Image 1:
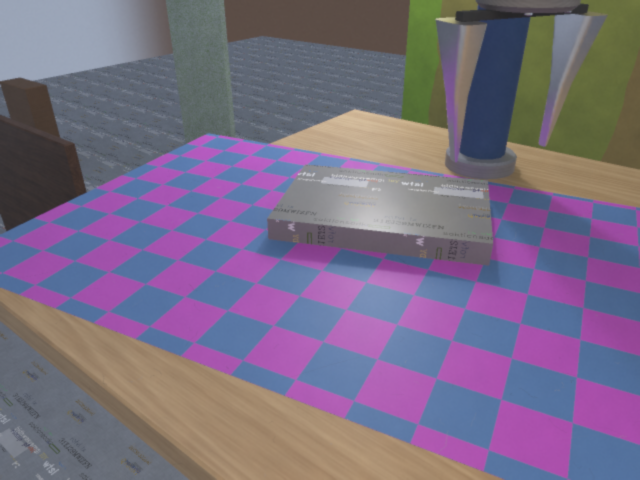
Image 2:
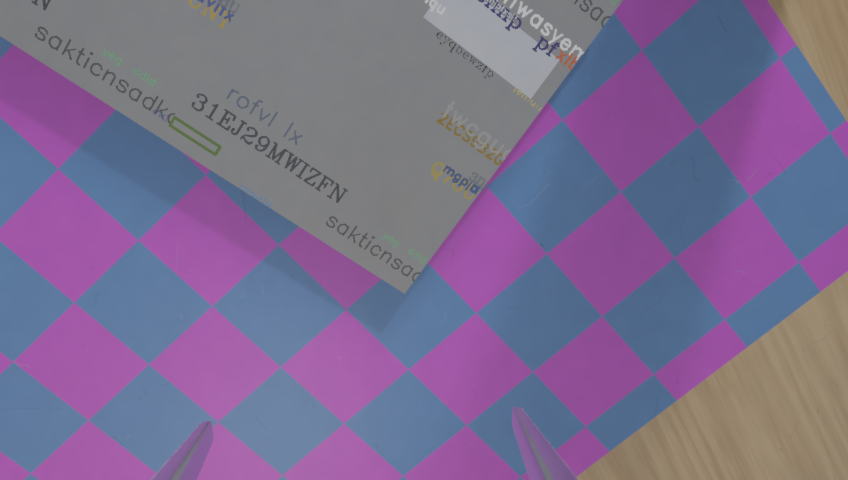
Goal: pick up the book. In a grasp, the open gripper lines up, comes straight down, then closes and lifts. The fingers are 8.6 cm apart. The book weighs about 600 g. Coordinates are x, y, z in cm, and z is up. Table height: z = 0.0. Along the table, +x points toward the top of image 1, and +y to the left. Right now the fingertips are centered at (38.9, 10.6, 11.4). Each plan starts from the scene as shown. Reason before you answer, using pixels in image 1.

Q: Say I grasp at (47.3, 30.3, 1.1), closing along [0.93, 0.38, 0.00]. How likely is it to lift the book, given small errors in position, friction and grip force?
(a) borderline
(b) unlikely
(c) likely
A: Open fingertips: (259, 201) and (284, 236)
Their height above the table: 1.1 cm
Way in: clear.
The fingers overlap it by 1.2 cm from their tips.
They meet a corner or a slope.
That's too steep for friction to hold.
Answer: b

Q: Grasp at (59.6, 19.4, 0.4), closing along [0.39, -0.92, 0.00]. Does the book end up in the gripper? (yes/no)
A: Open fingertips: (334, 182) and (396, 171)
Their height above the table: 0.4 cm
Way in: a finger hits the book at (336, 168).
Answer: no
